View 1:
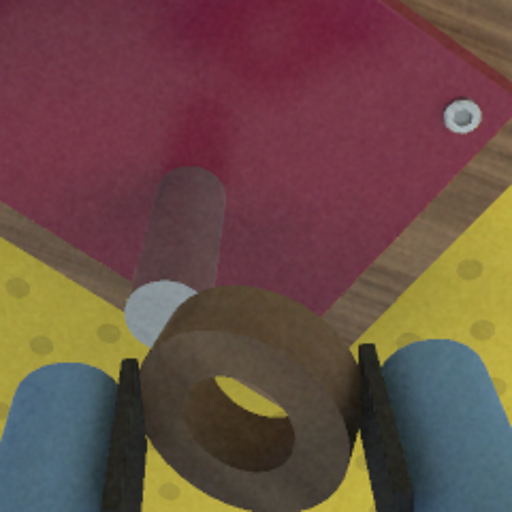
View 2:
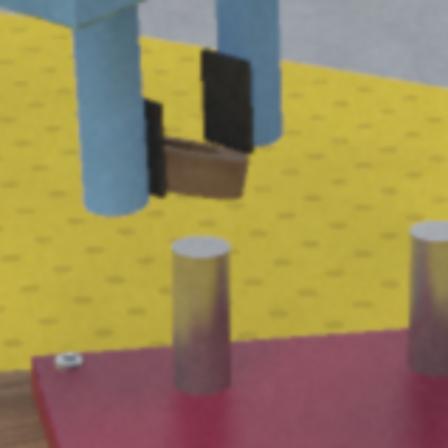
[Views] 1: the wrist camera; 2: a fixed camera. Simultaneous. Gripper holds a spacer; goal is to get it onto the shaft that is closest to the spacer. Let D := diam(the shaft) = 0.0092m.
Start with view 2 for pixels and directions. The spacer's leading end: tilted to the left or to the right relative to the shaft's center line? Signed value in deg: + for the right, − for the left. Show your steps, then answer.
Leading end at (181,186)
10 mm back along its center line: (193,121)
If it were straight, that would be at (181,123)
The difference has a component of 12.6 px to the right
At about 6.73 px/mm, that's 12.6 / 6.73 = 1.9 mm
Its back end leans asin(1.9 / 10) = 11° that way, so its leading end points to the left
Final answer: -11
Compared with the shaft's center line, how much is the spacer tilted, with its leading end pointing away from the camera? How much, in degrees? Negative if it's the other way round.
-12
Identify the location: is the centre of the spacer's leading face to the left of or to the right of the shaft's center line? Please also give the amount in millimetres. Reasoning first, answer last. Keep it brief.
Leading end at (181,186), shaft at (200,246)
Gap along the axis ≈ 14.3 mm
Pushed straight on, it lands at (182,274)
Its miss has a component of 18.7 px to the left
Scale that way ≈ 6.52 px/mm
Offset = 18.7 / 6.52 = 2.9 mm
Final answer: left, 2.9 mm
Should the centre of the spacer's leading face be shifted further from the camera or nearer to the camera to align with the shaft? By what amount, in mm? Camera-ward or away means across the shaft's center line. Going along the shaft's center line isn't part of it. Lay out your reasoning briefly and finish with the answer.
View 2: leading end at (181,186), shaft at (200,246)
View 1: leading end at (261,372), shaft at (167,316)
Let g be the gap along the axis, d the offset away from view 2's camera, and s the offset to the right in view 2
s ≈ -2.9 mm
In view 2 it looks 9.1 mm out along the axis: 0.93 g + 0.36 d = 9.1
In view 1 it looks 9.0 mm across the axis (right is positive): -0.57 d - 0.82 s = 9.0
Solving: g = 14.3 mm, d = -11.6 mm
Final answer: further, 11.6 mm
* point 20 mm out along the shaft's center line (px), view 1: (136,474)
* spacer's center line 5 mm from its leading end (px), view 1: (242,415)
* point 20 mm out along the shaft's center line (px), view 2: (200,126)
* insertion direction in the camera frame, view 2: [-0.03, 0.93, 0.37]
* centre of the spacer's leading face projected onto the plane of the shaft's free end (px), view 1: (265,271)
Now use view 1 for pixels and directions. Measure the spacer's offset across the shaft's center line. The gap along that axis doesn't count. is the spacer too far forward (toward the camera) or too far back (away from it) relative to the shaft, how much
too far forward, 7.3 mm
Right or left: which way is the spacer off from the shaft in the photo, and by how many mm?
Right, 9.6 mm
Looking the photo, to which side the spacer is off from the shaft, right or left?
Right
